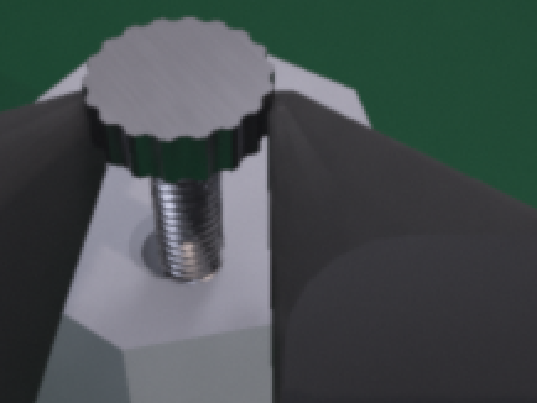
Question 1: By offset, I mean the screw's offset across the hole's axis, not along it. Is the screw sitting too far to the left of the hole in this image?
No
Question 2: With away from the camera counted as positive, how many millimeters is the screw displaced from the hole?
-3.8 mm
